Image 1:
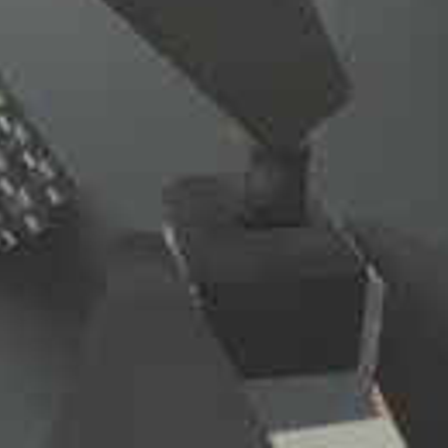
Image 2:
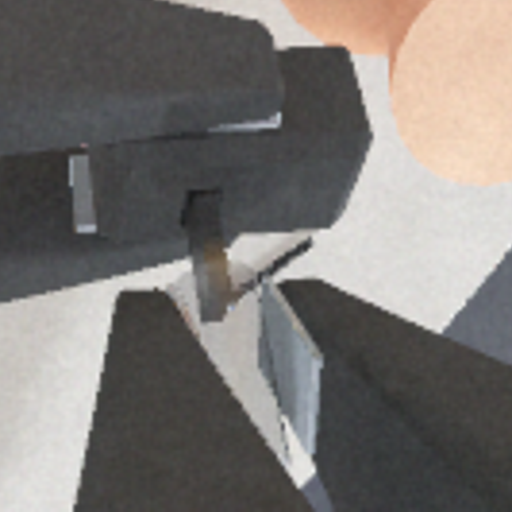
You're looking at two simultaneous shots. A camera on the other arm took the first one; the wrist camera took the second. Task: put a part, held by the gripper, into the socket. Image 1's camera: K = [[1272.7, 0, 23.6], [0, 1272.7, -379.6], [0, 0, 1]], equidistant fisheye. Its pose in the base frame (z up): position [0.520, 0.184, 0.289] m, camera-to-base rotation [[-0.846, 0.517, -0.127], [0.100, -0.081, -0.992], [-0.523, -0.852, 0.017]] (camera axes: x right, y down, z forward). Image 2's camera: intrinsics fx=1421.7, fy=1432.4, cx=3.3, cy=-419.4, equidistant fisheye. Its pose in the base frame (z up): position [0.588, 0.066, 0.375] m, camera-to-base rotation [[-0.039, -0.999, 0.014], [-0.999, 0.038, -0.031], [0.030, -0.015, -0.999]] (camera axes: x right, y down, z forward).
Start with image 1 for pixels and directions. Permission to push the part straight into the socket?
Yes. It's lined up and straight, so slide it straight in.
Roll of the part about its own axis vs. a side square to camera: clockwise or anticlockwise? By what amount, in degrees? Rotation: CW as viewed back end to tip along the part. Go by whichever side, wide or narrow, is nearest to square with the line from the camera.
Unclear from this view: somewhere between 10 deg anticlockwise and 38 deg anticlockwise. A closer look or another angle would help.
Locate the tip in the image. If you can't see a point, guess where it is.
[274, 220]
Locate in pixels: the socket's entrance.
[275, 221]
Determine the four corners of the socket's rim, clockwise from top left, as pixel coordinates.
[240, 217], [303, 213], [311, 224], [246, 228]
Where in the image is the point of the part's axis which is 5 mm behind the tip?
[277, 182]
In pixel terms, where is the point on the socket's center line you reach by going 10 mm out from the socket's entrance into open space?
[280, 146]
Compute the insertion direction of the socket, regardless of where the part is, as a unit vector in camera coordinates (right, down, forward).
[-0.02, 1.00, -0.08]
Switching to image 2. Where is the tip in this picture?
[200, 209]
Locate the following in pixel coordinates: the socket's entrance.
[200, 209]
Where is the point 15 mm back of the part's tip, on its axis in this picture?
[217, 314]
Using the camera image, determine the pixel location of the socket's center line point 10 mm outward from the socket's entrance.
[211, 278]
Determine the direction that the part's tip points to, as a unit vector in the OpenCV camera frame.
[-0.05, -0.53, 0.85]
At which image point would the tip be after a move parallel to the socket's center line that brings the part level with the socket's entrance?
[200, 208]
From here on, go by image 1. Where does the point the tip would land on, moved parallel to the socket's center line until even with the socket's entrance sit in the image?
[274, 221]
